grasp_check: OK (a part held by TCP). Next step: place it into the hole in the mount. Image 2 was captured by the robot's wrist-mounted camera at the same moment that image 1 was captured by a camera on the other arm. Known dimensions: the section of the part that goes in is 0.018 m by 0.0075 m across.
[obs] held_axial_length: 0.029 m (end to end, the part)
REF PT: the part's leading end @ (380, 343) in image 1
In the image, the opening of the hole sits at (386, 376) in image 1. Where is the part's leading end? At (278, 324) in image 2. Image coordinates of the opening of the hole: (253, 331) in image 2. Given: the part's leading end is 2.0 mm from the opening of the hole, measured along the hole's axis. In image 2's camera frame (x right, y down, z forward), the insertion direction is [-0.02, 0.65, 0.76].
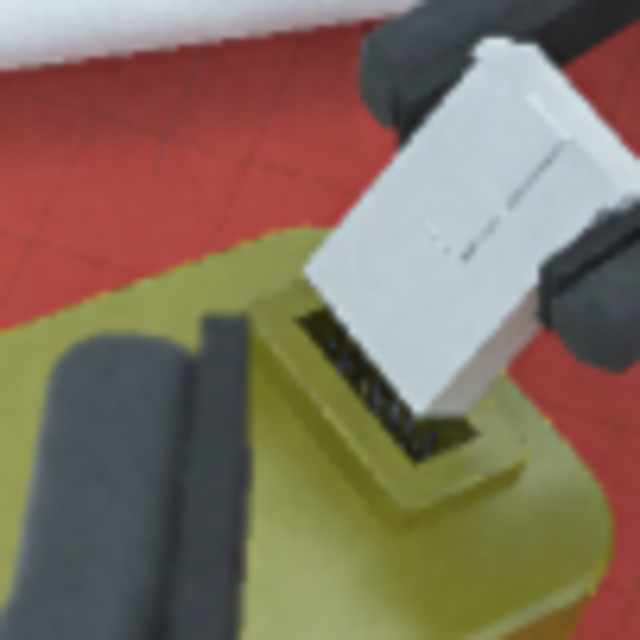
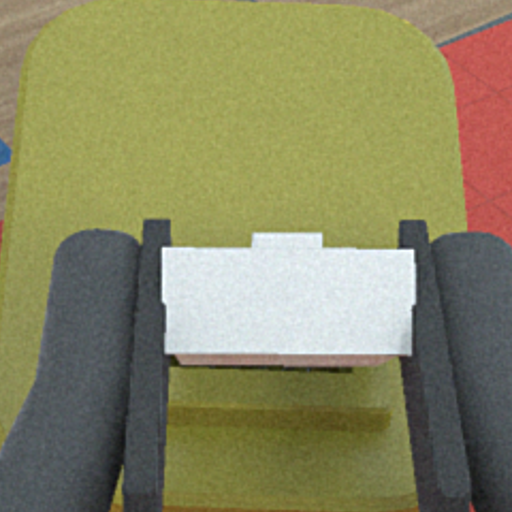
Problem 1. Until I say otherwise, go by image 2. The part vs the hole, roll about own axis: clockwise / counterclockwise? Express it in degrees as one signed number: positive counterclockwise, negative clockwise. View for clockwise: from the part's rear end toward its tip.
1

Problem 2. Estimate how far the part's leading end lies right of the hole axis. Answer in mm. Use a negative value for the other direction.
2.3

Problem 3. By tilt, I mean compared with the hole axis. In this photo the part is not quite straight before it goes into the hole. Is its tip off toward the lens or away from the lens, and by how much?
Away from the lens, 26°

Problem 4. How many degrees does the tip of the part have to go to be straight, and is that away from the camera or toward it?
26°, toward the camera
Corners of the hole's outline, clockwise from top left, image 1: (293, 318), (360, 292), (481, 436), (414, 466)
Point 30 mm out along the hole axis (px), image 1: (483, 148)
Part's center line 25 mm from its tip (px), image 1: (551, 146)
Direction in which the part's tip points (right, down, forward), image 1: [-0.59, 0.74, 0.32]
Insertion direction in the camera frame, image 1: [-0.25, 0.74, 0.63]
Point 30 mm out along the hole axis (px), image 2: (272, 145)
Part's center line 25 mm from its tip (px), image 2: (286, 304)
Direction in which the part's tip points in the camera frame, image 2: [0.03, 0.25, 0.97]
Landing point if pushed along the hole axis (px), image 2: (277, 335)
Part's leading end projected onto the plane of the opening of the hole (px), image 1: (374, 358)
